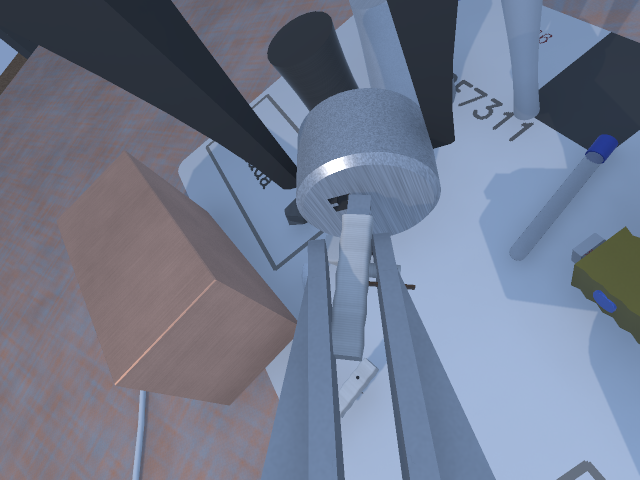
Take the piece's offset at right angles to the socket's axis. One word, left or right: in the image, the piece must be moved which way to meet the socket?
left

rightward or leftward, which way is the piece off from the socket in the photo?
rightward

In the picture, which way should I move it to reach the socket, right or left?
left

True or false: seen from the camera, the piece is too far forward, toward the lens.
True

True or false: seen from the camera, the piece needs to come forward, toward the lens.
False

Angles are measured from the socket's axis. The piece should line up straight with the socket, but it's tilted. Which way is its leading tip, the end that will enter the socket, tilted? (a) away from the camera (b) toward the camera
b

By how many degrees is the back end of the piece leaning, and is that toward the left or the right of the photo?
8°, toward the left.

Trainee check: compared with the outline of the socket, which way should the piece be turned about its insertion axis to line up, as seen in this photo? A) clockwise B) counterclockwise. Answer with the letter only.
B

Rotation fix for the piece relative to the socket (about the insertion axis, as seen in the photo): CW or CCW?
CCW

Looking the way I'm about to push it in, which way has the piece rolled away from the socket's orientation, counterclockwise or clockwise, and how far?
Clockwise, 17°.
